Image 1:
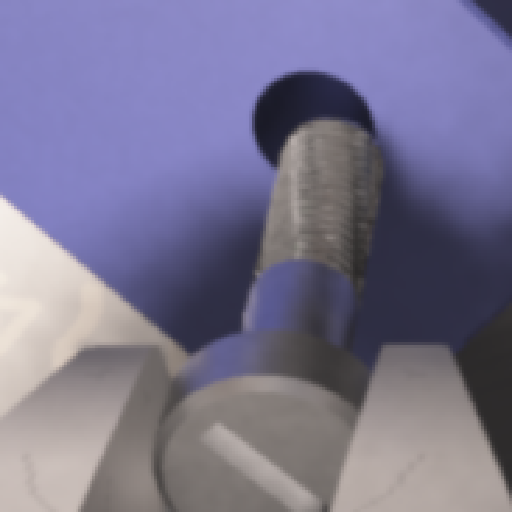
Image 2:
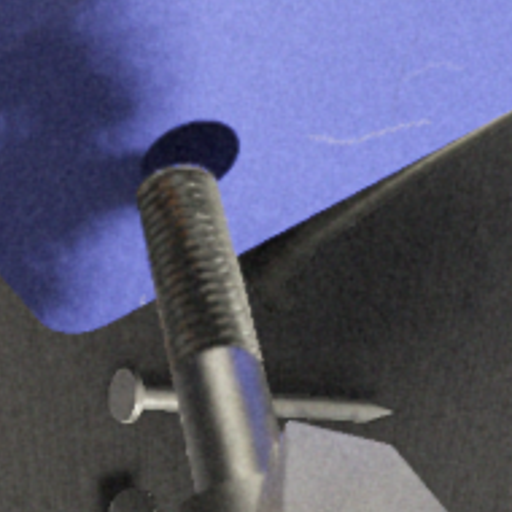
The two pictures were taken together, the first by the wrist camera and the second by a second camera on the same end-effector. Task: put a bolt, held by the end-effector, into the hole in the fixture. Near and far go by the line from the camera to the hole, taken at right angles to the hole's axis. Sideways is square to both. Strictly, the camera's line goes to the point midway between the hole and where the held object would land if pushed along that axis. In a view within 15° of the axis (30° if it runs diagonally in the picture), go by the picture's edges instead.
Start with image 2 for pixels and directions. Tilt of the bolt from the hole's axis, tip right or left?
Right

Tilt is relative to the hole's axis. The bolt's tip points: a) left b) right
b

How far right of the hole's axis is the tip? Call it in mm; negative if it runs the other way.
-2

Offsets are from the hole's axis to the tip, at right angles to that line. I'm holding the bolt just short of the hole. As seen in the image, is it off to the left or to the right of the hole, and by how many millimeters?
To the left, 2 mm

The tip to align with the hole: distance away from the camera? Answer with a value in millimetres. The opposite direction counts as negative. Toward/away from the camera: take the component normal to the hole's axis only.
0
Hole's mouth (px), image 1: [313, 128]
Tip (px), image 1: [333, 159]
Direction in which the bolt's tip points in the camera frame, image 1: [-0.09, -0.56, 0.82]
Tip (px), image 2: [176, 191]
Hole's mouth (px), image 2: [190, 158]
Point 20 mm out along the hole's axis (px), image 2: [291, 376]
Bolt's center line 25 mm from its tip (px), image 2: [245, 494]
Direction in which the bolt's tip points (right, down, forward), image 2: [-0.17, -0.76, 0.62]
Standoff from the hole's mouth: 2 mm
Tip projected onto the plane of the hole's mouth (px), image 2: [168, 172]
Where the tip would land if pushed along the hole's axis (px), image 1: [339, 147]
